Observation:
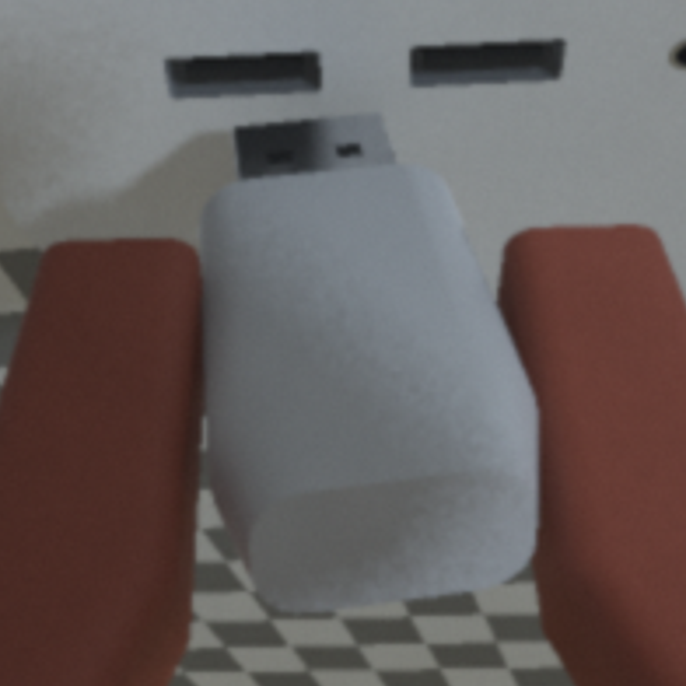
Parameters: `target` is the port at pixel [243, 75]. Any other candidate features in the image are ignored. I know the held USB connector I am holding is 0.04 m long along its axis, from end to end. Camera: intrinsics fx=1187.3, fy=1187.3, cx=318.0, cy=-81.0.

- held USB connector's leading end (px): [307, 142]
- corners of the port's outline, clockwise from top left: [162, 58], [320, 50], [322, 92], [169, 99]
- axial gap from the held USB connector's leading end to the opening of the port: 3 mm
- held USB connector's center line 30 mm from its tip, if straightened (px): [322, 528]
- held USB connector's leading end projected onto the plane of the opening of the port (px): [306, 112]
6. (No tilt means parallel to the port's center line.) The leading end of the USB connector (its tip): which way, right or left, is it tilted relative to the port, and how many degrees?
Left, 4°
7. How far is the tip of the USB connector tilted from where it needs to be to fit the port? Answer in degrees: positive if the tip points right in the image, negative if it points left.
-4°
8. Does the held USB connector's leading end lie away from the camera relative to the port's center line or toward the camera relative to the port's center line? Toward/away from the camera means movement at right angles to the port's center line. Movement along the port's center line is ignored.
away
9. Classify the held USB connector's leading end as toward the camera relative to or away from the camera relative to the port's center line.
away
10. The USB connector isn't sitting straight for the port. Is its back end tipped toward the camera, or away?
Toward
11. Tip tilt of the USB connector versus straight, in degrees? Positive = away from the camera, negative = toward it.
+21°
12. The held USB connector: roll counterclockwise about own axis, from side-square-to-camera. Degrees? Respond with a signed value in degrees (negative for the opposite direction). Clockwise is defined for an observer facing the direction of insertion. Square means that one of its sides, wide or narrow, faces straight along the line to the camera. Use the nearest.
-8
